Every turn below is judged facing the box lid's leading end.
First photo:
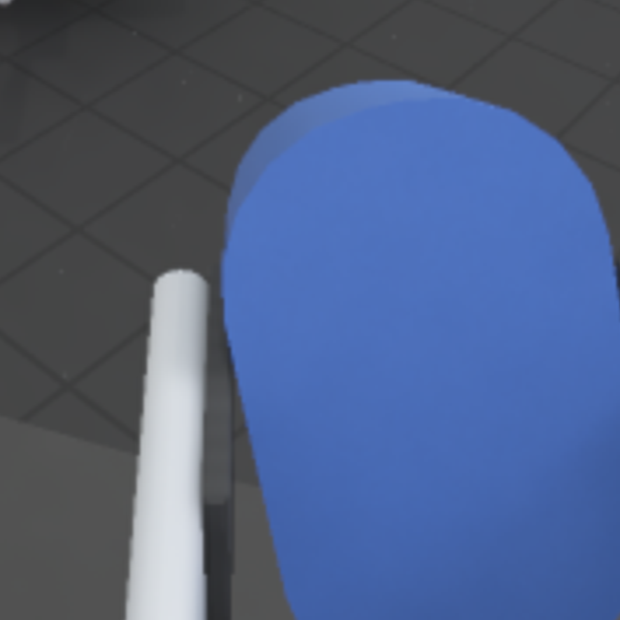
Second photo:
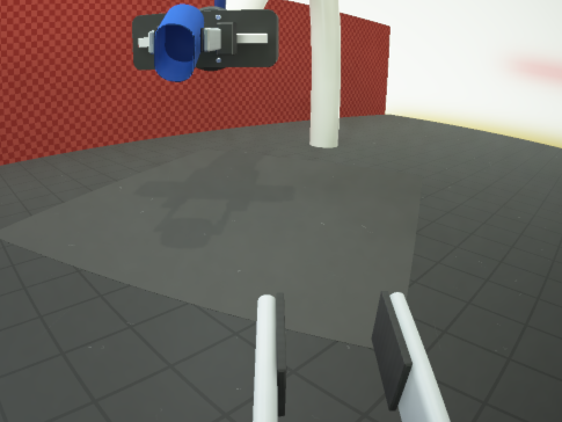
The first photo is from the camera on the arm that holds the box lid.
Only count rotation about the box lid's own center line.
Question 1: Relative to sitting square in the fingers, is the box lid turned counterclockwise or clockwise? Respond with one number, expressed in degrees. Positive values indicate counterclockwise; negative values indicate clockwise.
-12
